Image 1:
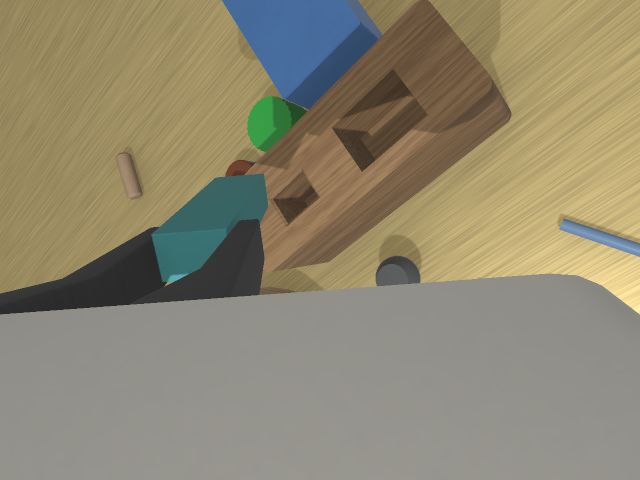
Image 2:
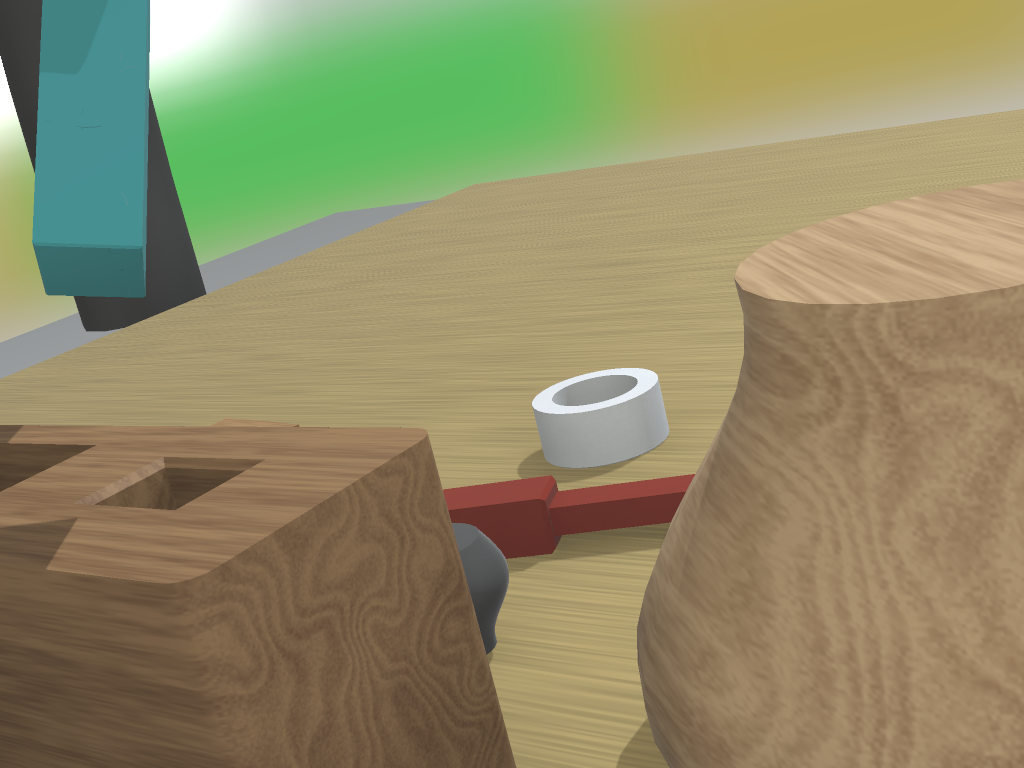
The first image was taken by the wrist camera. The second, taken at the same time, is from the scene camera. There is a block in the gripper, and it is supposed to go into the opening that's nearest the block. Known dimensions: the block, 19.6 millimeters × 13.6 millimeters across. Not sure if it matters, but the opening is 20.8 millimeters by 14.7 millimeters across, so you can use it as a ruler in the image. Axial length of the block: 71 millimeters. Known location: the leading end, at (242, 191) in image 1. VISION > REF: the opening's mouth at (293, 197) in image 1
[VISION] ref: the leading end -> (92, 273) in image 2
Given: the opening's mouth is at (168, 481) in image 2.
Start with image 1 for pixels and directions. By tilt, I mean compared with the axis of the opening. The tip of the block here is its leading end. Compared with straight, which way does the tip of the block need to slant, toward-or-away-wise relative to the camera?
Toward the camera

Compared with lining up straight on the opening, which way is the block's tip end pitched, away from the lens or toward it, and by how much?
Away from the lens, 30°

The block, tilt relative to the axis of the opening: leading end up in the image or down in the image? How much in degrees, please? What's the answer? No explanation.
Up, 15°

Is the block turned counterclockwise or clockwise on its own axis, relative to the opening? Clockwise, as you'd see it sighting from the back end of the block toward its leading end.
Clockwise

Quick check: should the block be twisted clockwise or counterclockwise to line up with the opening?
counterclockwise

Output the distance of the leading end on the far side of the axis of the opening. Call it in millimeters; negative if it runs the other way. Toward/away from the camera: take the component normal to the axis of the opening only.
4

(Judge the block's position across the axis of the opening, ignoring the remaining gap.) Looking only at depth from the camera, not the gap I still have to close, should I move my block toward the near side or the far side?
Toward the near side.
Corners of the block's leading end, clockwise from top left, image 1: (215, 177), (264, 173), (268, 205), (221, 209)
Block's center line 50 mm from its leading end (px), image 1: (213, 230)
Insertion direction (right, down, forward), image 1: [0.48, -0.06, 0.88]
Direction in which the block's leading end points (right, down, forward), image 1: [0.00, -0.36, 0.93]
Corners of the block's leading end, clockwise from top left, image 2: (32, 244), (142, 248), (145, 298), (45, 295)
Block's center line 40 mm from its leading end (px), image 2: (99, 10)
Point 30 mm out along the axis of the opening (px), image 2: (104, 283)
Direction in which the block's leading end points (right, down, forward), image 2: [0.06, 0.96, -0.27]
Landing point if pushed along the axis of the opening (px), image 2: (163, 491)
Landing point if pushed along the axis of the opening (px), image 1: (286, 195)

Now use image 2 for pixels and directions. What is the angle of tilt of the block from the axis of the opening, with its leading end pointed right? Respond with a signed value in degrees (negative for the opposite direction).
-18

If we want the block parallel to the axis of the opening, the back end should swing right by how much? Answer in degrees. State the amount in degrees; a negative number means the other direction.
-18
